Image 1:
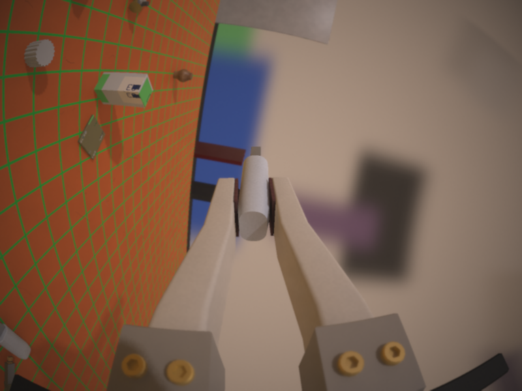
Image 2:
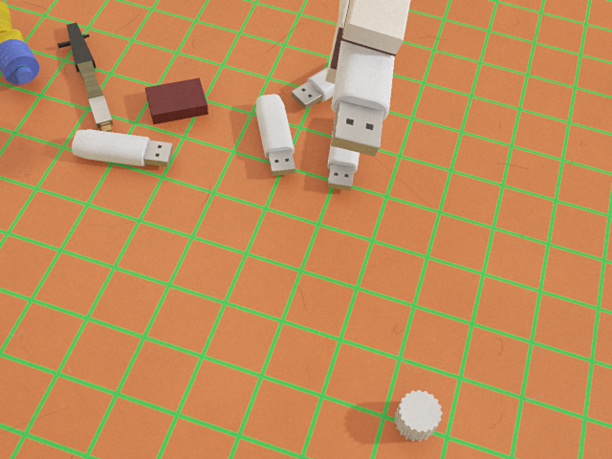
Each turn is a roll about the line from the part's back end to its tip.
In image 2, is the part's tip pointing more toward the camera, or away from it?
toward
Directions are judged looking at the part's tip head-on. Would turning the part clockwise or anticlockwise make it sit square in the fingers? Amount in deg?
0 degrees
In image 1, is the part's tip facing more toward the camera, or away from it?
away
